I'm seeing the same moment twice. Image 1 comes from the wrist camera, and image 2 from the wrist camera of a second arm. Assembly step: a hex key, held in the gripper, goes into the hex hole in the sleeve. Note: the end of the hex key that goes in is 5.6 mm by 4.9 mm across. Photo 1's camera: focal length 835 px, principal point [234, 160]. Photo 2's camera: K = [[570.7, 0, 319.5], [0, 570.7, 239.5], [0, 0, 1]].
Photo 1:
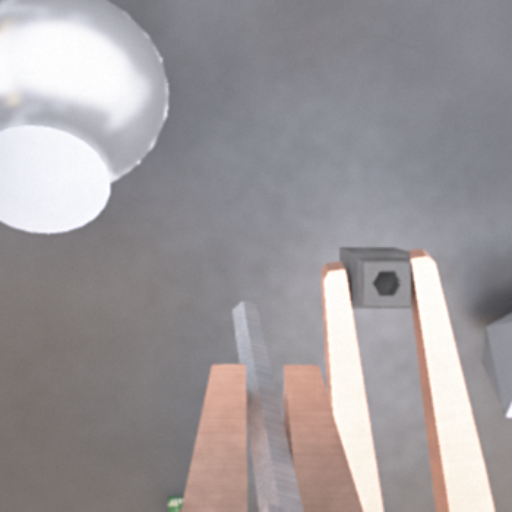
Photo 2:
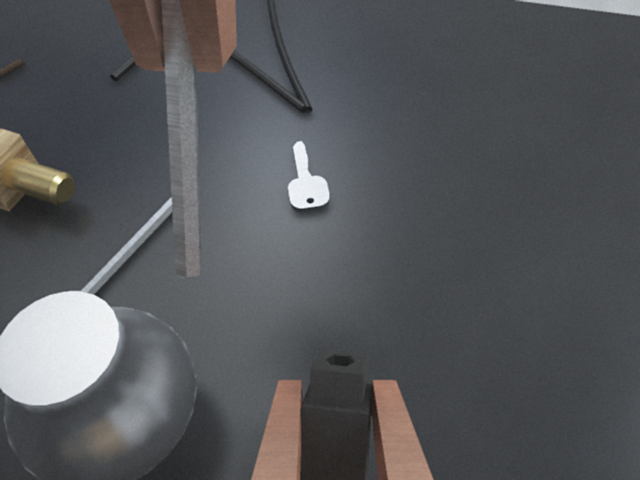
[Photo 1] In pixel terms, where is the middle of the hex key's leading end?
[245, 313]
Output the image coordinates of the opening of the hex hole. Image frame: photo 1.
[386, 283]
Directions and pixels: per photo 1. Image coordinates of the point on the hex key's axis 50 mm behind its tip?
[266, 425]
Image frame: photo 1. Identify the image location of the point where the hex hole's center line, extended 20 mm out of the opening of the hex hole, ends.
[404, 293]
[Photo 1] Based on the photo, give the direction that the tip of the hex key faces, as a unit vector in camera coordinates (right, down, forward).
[-0.04, -0.14, 0.99]
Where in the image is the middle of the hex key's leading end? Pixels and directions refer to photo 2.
[188, 273]
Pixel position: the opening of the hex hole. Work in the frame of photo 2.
[340, 359]
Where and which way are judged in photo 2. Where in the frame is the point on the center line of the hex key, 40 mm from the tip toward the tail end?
[180, 69]
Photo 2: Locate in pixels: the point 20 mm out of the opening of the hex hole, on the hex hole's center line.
[344, 267]
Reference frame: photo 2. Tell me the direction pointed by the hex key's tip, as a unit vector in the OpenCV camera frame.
[-0.06, 0.91, 0.40]
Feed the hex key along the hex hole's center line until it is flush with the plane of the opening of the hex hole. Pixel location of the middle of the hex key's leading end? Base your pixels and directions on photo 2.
[190, 353]
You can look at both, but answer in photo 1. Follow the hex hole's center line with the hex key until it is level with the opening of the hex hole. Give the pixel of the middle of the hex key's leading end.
[245, 303]
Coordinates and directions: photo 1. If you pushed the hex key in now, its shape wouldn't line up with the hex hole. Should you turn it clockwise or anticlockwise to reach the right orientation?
Turn it anticlockwise.
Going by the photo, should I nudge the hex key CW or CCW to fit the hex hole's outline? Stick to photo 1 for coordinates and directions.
Nudge it 17.1° CCW.
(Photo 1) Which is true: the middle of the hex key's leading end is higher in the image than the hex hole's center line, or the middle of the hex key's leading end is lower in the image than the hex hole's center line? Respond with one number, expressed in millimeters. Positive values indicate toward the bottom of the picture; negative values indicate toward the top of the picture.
4
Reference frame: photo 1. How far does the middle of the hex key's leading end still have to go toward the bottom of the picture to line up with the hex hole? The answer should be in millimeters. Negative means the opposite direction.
-4
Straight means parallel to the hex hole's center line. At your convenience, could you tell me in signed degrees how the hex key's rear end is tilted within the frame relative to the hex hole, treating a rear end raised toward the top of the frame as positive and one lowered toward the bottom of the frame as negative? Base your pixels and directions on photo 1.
-10.7°
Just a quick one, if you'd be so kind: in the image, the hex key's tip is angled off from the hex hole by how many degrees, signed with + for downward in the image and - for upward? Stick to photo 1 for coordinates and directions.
-10.7°
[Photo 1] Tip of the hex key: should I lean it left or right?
Right.
